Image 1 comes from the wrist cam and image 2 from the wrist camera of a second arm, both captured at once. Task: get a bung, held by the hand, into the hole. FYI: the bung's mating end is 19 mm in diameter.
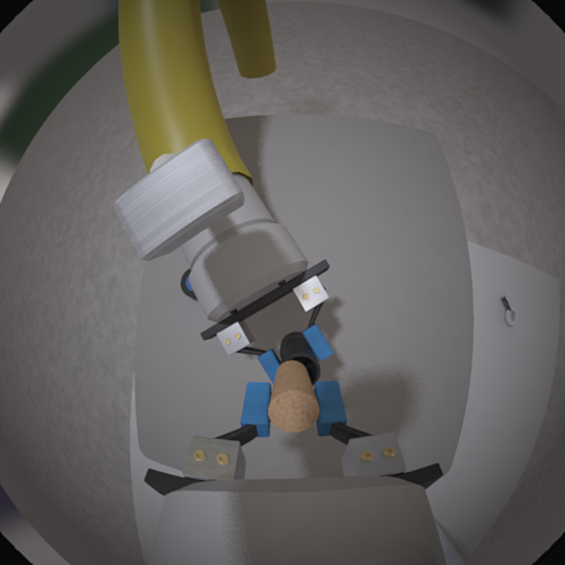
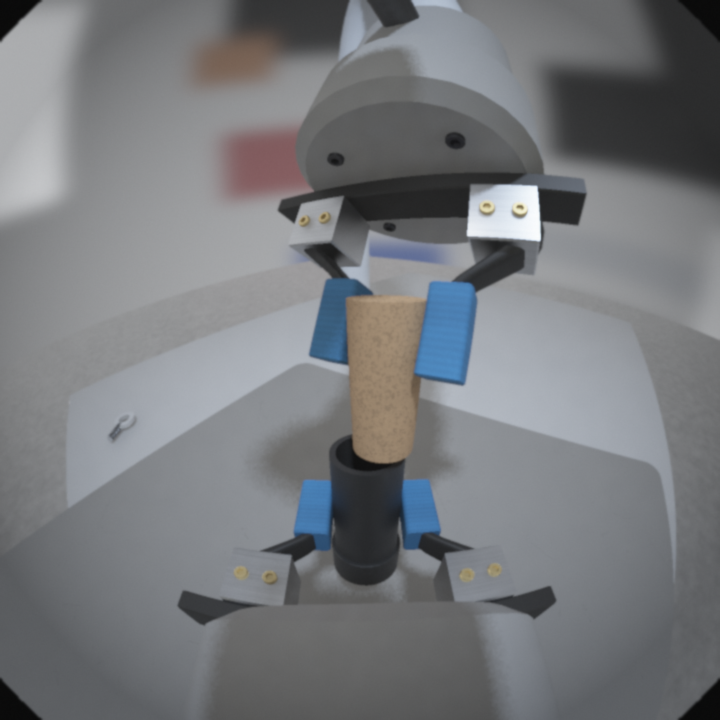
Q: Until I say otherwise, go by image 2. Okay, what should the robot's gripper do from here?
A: Move the bung 4.6 mm left and 1.9 mm away from the camera. Then guide it straight in.
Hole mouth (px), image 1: (300, 372)
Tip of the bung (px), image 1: (291, 375)
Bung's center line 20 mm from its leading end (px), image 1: (292, 389)
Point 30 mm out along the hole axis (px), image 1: (303, 394)
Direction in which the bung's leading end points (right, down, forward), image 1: [0.02, 0.02, 1.00]
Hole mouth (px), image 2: (367, 451)
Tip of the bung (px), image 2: (383, 445)
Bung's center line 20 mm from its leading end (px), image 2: (385, 382)
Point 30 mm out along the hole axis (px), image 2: (368, 357)
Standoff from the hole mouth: 3.7 mm
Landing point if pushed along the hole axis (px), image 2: (382, 455)
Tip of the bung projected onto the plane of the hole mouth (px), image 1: (291, 372)
